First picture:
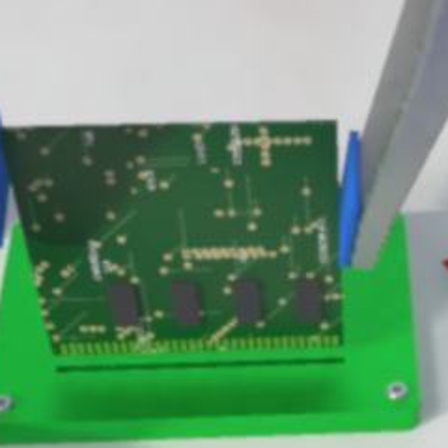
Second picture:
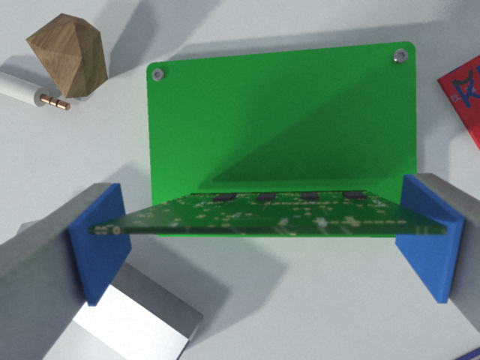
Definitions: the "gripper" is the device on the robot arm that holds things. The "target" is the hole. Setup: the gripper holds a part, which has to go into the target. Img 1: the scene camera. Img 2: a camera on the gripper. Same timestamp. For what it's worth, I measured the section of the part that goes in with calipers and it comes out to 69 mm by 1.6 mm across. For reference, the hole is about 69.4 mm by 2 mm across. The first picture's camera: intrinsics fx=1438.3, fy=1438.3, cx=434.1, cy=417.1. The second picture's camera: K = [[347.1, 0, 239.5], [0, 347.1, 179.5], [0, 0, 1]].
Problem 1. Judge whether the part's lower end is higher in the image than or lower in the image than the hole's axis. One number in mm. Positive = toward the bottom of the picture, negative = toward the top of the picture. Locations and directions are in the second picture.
-0.1
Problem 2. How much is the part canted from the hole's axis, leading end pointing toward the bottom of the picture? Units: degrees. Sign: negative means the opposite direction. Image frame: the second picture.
0
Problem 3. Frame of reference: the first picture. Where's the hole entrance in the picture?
[201, 364]
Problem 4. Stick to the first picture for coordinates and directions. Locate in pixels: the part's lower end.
[199, 349]
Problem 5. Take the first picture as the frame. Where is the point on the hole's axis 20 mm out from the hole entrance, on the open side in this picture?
[193, 305]
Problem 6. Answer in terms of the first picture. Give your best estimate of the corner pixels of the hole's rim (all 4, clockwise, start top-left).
[60, 366], [340, 357], [341, 363], [59, 372]
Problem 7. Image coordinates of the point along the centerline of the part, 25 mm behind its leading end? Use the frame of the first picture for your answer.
[189, 272]
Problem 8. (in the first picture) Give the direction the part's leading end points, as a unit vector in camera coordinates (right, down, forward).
[-0.03, 0.66, 0.75]
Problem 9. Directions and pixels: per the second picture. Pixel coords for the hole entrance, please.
[275, 194]
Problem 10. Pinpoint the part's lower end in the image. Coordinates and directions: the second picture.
[274, 195]
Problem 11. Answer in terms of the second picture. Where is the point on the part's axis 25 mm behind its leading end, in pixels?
[269, 203]
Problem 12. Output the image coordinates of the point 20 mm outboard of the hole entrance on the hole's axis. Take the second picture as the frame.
[271, 199]
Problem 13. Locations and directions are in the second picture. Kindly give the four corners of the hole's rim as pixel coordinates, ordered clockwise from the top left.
[192, 193], [364, 190], [364, 195], [192, 198]
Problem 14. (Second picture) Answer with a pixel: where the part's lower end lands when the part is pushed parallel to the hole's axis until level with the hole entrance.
[275, 194]
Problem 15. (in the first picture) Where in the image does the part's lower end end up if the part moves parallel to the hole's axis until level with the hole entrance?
[201, 364]
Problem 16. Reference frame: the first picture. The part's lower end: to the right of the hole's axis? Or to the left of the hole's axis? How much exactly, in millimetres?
0.0 mm
